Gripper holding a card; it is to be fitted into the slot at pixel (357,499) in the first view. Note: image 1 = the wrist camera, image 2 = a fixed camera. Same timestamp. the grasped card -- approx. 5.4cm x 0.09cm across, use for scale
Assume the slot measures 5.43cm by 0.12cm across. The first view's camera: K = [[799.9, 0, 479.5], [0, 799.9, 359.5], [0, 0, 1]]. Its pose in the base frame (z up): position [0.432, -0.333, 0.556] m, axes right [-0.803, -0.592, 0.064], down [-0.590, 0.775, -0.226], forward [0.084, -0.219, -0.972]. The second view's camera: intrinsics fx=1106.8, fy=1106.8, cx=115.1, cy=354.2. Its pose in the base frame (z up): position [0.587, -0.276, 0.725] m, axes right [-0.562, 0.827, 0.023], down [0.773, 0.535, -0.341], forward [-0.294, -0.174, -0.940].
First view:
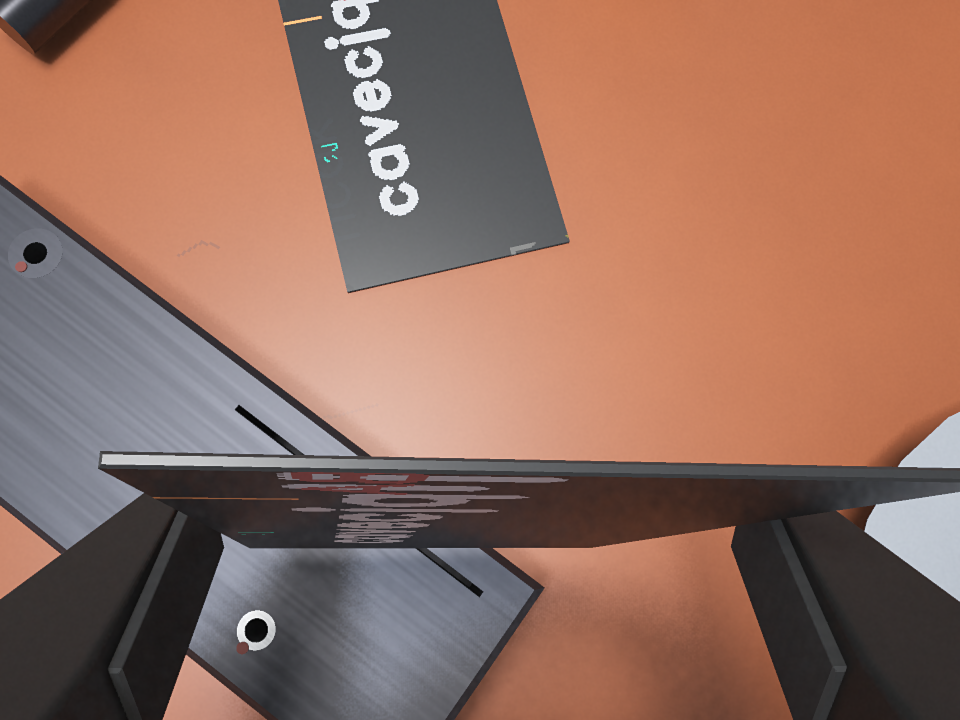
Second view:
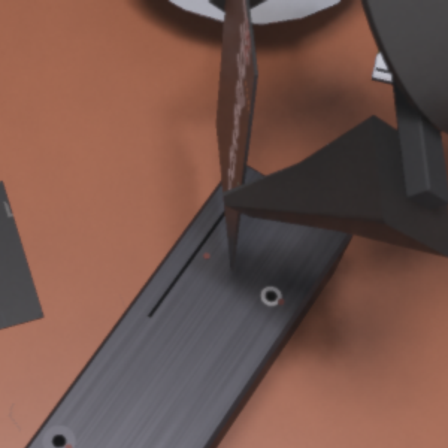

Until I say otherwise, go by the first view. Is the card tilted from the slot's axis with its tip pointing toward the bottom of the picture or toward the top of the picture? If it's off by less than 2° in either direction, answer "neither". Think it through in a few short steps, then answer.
Tip at [426, 545]
50 mm back along its center line: [486, 519]
If it were straight, that would be at [425, 545]
The difference has a component of 25.5 px toward the top of the picture
At about 10.39 px/mm, that's 25.5 / 10.39 = 2.5 mm
Its back end leans asin(2.5 / 50) = 3° that way, so its tip points toward the bottom of the picture
Answer: down
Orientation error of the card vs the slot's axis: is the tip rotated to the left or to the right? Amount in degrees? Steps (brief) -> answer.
Tip at [426, 545]
50 mm back along its center line: [486, 519]
If it were straight, that would be at [425, 545]
The difference has a component of 60.5 px to the right
At about 10.16 px/mm, that's 60.5 / 10.16 = 6.0 mm
Its back end leans asin(6.0 / 50) = 7° that way, so its tip points to the left
Answer: left, 7°
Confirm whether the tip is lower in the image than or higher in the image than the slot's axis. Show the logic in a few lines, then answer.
Tip at [426, 545], slot at [357, 499]
Gap along the axis ≈ 12.9 mm
Pushed straight in, it lands at [426, 545]
Its miss has a component of 46.0 px toward the bottom of the picture
Scale that way ≈ 5.84 px/mm
Offset = 46.0 / 5.84 = 7.9 mm
Answer: lower
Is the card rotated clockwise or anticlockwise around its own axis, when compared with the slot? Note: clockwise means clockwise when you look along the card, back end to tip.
anticlockwise
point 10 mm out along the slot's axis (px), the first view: [351, 495]
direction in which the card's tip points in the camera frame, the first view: [-0.18, 0.27, 0.95]
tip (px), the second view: [224, 195]
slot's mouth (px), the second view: [197, 250]
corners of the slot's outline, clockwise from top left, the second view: [239, 188], [243, 190], [152, 315], [149, 313]
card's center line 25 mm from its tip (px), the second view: [229, 144]
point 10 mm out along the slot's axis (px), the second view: [200, 236]
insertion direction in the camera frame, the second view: [-0.02, 0.34, 0.94]
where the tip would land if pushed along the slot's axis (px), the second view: [219, 214]
